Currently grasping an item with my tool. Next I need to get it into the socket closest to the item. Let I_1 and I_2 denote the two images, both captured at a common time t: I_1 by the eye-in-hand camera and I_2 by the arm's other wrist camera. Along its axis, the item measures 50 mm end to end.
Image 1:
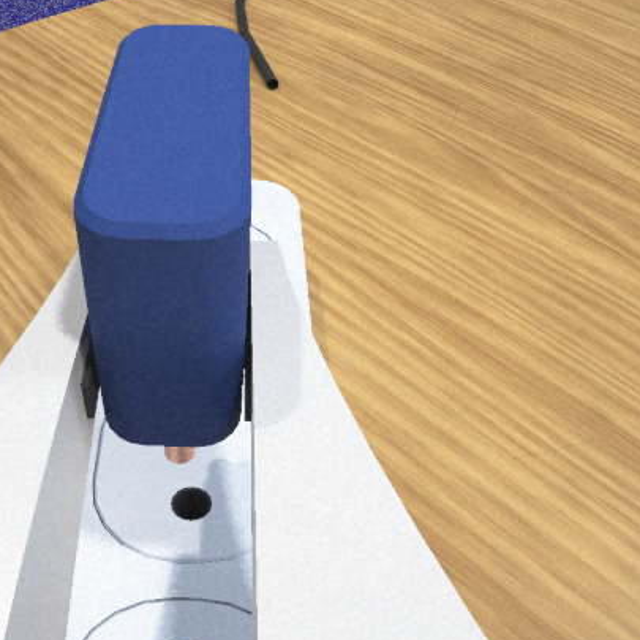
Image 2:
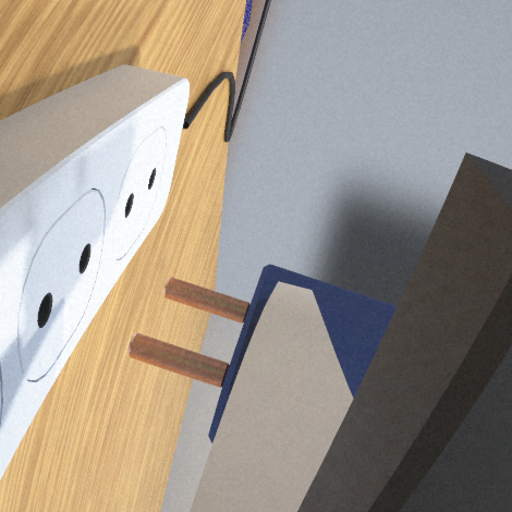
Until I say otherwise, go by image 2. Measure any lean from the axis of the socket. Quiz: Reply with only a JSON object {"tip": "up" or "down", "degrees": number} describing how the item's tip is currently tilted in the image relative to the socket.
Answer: {"tip": "up", "degrees": 3}
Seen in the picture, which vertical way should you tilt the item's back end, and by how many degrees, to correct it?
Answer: Up, 3°
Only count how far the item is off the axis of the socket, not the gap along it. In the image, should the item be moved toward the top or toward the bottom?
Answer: Top
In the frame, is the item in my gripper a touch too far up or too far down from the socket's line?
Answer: down
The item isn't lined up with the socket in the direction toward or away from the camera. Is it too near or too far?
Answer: Too near
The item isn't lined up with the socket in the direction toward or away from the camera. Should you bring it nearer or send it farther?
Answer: Farther
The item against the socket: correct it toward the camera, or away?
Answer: away
